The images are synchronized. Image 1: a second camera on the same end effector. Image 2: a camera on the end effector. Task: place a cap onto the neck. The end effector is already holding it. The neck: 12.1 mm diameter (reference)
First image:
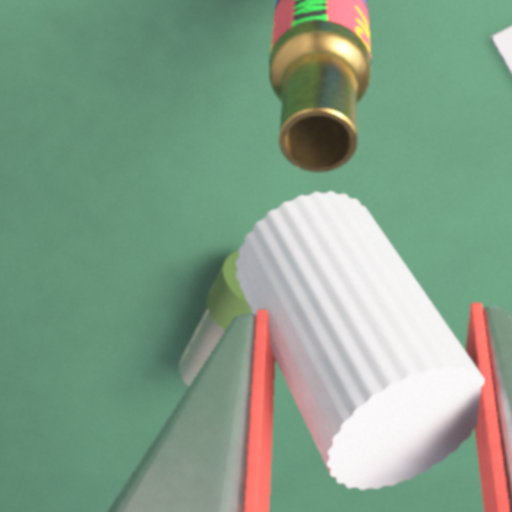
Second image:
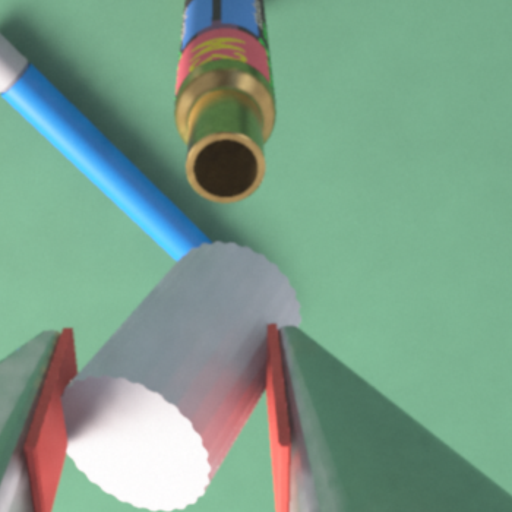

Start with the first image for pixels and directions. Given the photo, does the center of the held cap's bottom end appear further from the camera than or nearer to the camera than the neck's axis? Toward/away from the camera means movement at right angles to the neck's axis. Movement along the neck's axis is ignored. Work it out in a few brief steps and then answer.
The first image: leading end at (305, 251), neck at (318, 142)
The second image: leading end at (234, 304), neck at (225, 169)
Let g be the gap along the axis, d the offset away from the first image's camera, and s the offset to the right in the first image
s ≈ -1.3 mm
In the first image it looks 13.6 mm out along the axis: 0.59 g + 0.81 d + 0.01 s = 13.6
In the second image it looks 17.3 mm out along the axis: 0.46 g - 0.89 d - 0.07 s = 17.3
Solving: g = 29.0 mm, d = -4.3 mm
Answer: Nearer

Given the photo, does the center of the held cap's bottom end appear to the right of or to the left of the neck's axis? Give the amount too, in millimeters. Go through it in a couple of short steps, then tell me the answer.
Leading end at (305, 251), neck at (318, 142)
Gap along the axis ≈ 29.0 mm
Pushed straight on, it lands at (310, 118)
Its miss has a component of 8.3 px to the left
Scale that way ≈ 6.62 px/mm
Offset = 8.3 / 6.62 = 1.3 mm
Answer: Left, 1.3 mm

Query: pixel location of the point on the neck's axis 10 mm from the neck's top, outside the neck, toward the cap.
(317, 183)

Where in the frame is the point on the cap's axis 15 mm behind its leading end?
(355, 336)

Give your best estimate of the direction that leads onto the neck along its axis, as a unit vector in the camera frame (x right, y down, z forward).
[0.01, -0.64, 0.77]

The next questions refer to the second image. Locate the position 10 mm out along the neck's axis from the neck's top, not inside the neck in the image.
(226, 201)

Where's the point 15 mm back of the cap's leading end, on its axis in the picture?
(185, 371)

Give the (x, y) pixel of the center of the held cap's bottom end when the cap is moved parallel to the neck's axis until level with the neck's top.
(231, 194)
